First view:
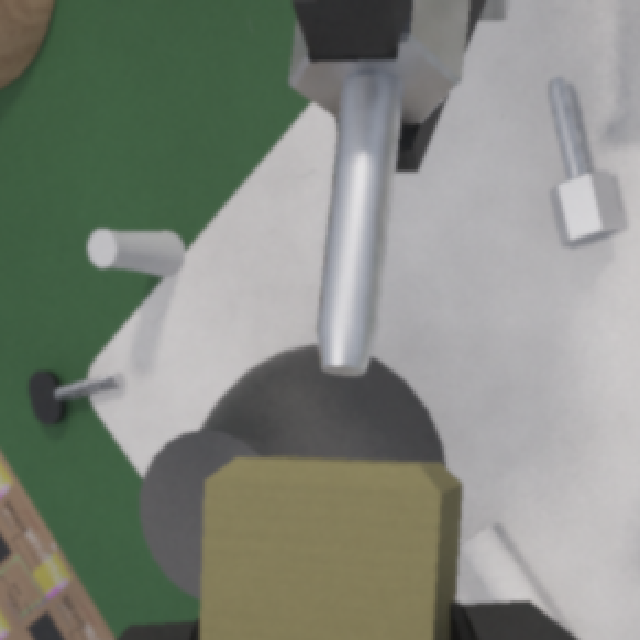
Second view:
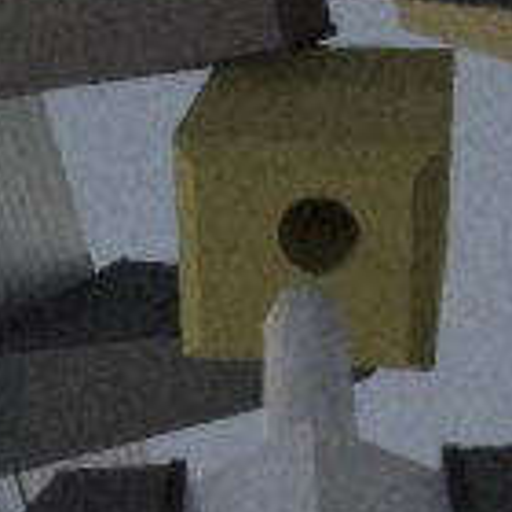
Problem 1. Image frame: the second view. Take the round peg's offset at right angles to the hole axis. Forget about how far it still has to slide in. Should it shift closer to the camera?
Yes
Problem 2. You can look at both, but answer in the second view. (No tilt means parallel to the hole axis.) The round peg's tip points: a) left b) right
a
